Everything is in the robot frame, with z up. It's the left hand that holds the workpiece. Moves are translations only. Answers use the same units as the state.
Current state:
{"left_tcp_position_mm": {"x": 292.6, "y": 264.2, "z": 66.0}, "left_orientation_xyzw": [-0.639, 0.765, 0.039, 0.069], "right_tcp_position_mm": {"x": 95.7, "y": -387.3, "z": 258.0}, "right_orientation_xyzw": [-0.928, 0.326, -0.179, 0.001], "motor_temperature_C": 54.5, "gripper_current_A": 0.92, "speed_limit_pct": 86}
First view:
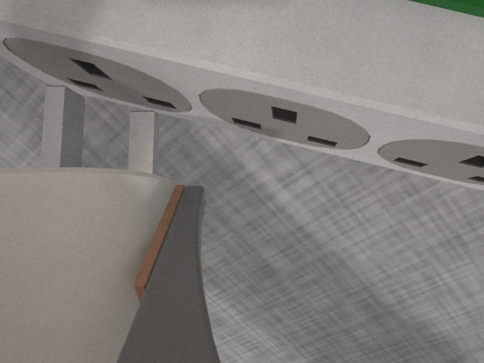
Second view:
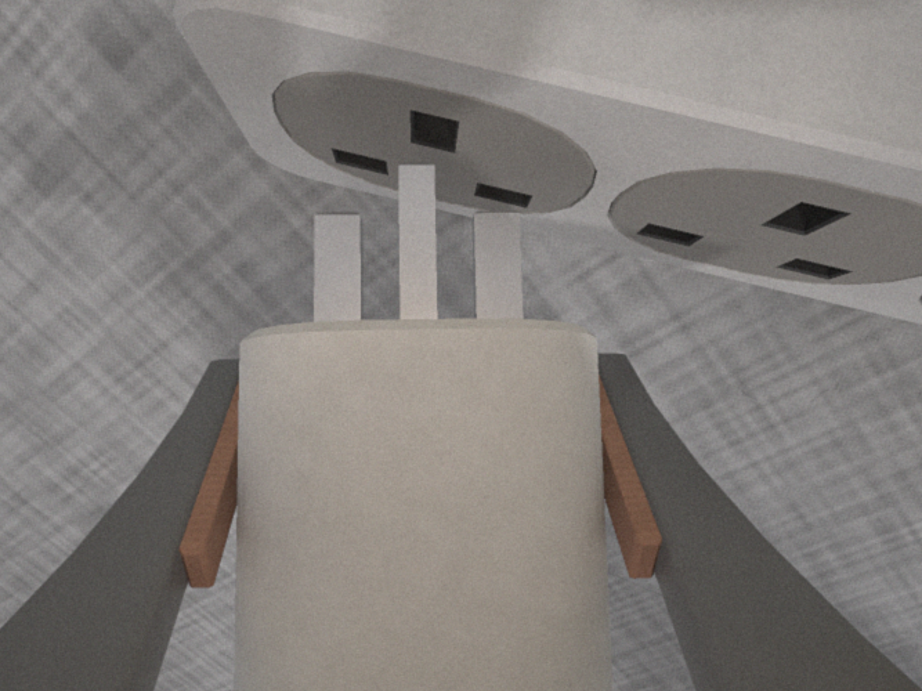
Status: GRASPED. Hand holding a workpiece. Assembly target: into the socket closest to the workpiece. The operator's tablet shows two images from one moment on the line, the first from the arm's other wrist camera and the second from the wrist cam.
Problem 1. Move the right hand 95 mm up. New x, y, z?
{"x": 95.7, "y": -387.3, "z": 353.0}
